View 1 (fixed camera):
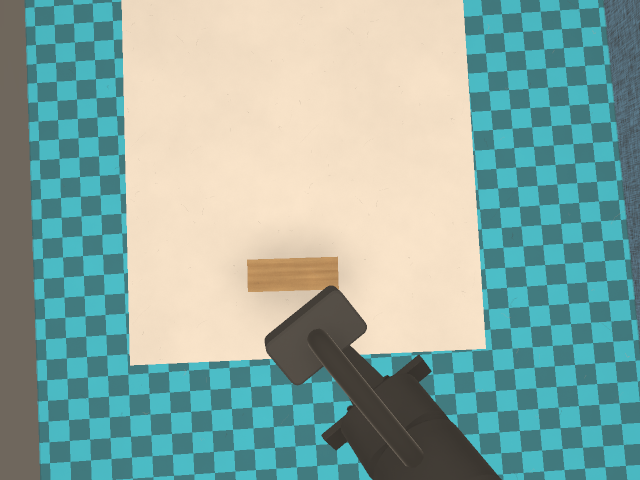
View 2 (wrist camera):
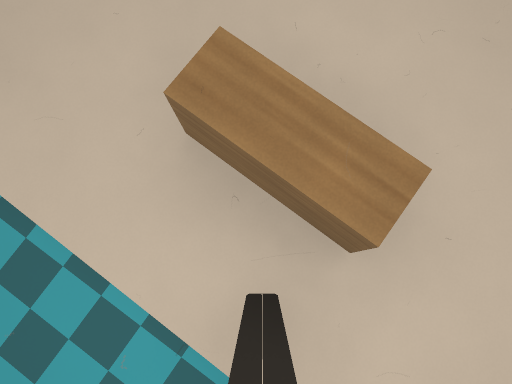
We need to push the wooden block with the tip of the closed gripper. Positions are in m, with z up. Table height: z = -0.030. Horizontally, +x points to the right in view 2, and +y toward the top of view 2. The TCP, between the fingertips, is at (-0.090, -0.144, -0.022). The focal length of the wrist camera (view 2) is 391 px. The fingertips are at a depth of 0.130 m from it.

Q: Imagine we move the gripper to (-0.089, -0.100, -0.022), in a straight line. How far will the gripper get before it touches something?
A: About 0.034 m
